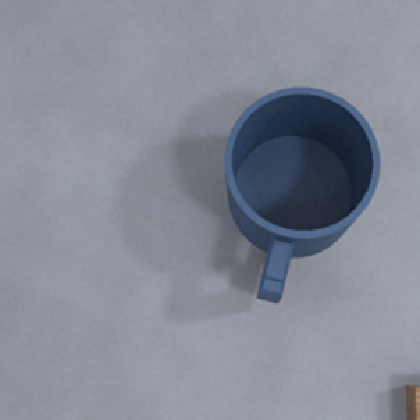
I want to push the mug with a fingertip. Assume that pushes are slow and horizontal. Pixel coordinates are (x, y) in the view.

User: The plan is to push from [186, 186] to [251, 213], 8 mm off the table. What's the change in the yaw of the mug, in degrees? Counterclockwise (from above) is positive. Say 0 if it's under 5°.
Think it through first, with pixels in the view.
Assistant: In the view, it goes mostly right.
The center of mass is at [293, 191]. Projected to the push's height, it's at [290, 201].
The push's line passes below the center of mass.
Pushing right, below the center of mass, turns it counterclockwise.
Answer: 17
